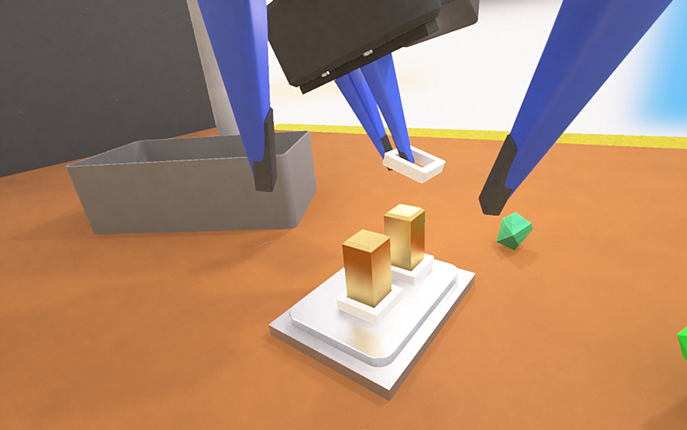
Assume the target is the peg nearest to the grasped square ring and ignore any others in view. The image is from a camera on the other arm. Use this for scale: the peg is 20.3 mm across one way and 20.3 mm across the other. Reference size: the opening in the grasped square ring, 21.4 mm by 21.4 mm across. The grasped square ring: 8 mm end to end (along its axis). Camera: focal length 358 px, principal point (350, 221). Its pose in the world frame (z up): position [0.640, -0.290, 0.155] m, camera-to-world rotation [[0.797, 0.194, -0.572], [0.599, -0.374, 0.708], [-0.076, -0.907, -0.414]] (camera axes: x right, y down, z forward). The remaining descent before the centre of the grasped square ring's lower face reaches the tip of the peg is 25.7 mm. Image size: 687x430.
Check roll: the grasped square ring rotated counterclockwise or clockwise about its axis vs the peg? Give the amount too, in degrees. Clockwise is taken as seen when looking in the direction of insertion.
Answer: 0 deg

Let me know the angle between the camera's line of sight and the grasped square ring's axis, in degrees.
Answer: 67 deg

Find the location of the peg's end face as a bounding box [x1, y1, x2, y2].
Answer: [387, 204, 421, 216]

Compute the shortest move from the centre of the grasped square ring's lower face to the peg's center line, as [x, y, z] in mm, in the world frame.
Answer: [0.8, -13.0, 0.0]

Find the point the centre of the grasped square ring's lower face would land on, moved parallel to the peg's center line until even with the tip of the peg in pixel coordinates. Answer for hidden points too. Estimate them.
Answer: (412, 203)

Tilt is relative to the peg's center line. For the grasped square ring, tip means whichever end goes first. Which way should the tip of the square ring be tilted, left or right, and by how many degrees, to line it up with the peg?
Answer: Right, 16 degrees

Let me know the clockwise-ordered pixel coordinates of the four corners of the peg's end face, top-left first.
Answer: (387, 212), (399, 204), (421, 208), (409, 216)

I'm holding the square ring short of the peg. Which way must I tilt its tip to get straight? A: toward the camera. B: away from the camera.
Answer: A

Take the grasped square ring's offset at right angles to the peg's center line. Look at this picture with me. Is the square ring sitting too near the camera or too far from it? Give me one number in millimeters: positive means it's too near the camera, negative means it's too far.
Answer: -12 mm

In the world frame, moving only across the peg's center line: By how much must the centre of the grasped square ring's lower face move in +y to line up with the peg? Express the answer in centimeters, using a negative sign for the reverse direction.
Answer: -1.3

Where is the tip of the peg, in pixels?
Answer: (404, 210)

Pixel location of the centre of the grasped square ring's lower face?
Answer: (412, 167)

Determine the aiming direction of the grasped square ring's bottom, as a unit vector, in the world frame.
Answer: [-0.31, -0.03, -0.95]
